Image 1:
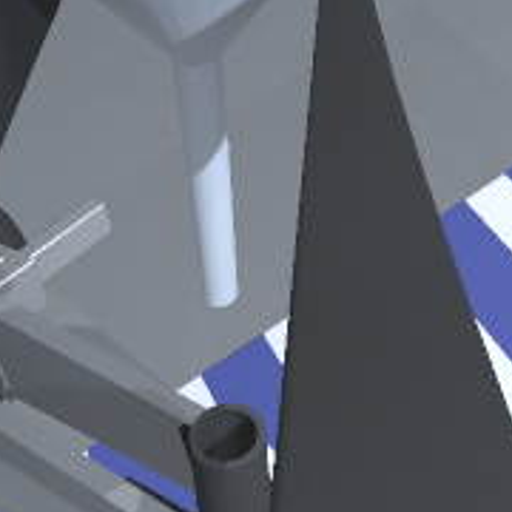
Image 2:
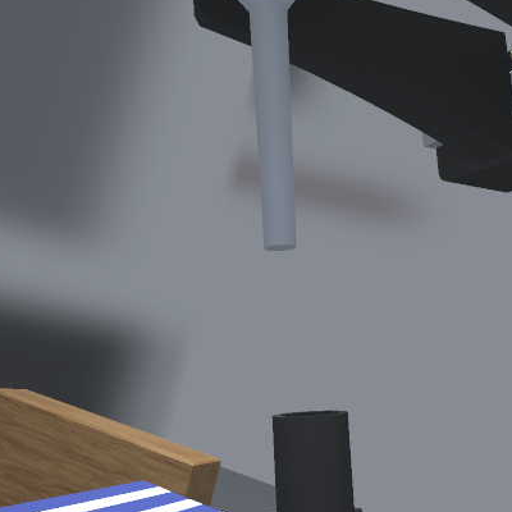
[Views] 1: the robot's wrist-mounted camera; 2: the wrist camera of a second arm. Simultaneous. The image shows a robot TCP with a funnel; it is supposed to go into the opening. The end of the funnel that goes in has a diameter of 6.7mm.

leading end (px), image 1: [219, 293]
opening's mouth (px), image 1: [227, 434]
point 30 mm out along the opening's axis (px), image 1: [214, 299]
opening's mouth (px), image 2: [310, 413]
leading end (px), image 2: [280, 247]
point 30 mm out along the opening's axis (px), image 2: [299, 231]
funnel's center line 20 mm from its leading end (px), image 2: [274, 133]
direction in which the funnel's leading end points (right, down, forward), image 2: [0.05, 0.98, -0.19]
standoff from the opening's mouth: 27 mm
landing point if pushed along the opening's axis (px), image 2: [288, 416]
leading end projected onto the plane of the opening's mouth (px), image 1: [230, 412]
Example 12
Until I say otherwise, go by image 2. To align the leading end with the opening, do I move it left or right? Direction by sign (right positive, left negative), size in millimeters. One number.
3
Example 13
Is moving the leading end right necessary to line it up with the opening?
yes
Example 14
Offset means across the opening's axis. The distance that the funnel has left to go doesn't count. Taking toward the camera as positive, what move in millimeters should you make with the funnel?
-2 mm
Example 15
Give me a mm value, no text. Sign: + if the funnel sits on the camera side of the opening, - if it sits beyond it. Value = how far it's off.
2
